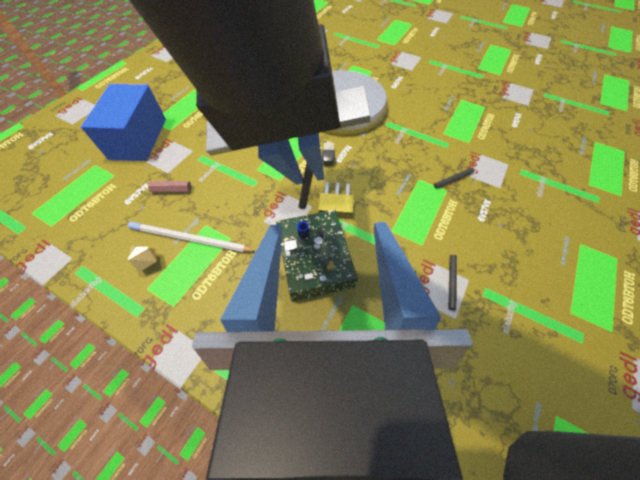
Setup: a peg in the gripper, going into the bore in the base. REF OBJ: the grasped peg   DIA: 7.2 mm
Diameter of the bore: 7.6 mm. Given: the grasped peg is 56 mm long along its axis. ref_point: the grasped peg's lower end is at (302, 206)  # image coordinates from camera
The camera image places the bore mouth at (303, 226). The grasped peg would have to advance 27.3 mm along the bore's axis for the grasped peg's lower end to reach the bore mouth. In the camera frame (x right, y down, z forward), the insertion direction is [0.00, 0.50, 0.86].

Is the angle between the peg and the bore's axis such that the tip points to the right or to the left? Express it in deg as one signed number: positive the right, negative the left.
-12

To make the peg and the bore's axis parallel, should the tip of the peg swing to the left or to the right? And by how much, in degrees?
Right, 12 deg

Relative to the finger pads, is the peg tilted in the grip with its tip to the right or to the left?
Left

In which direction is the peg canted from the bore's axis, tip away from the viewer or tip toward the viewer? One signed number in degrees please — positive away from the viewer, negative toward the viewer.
-12

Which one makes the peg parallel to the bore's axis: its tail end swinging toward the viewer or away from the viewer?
Toward
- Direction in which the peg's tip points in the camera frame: [-0.19, 0.68, 0.71]
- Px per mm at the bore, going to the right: 1.1
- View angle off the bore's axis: 33 deg
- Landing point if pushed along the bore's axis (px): (303, 224)
